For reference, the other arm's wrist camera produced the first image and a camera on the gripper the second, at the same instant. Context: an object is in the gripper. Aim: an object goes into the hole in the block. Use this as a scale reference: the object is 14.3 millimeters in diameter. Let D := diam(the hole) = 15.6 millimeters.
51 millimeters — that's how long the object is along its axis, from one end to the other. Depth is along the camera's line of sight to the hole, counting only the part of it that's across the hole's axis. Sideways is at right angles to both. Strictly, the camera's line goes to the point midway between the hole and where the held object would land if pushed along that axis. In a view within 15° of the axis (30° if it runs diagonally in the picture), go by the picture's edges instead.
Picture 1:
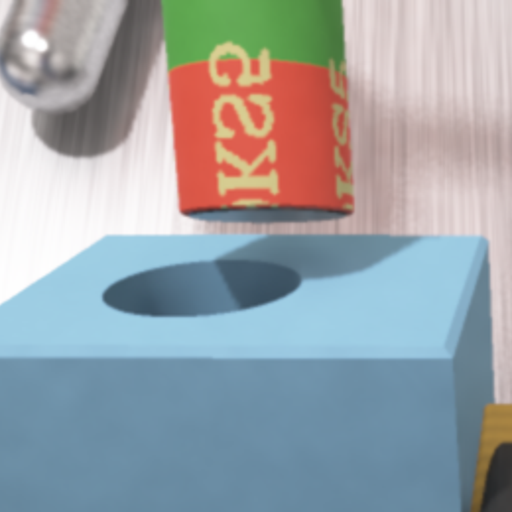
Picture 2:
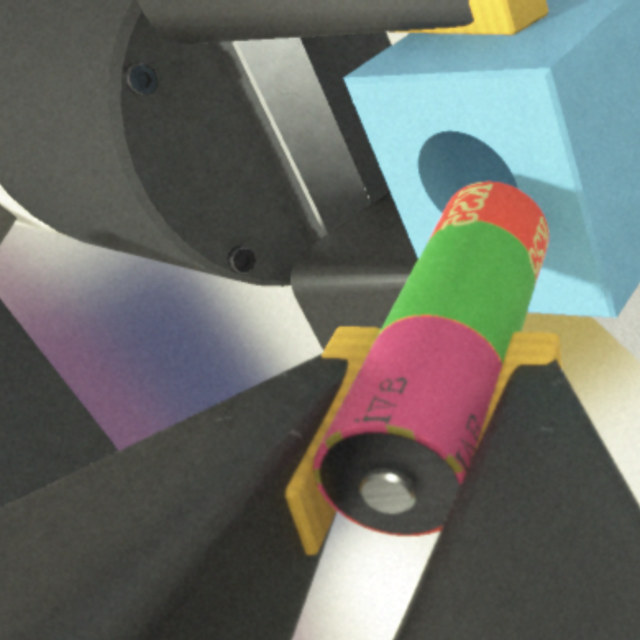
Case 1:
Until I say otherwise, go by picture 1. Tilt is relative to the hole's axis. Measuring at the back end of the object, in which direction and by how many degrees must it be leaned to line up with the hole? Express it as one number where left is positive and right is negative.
+4°
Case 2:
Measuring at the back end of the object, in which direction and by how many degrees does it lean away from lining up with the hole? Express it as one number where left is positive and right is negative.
-4°
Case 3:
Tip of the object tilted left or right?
Left
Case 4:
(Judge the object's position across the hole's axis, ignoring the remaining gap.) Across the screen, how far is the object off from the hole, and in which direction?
5.9 mm to the right
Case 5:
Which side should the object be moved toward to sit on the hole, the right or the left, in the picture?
left
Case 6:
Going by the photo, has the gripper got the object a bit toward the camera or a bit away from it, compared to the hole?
A bit away from the camera, 3.9 mm.
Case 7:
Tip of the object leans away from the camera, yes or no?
No
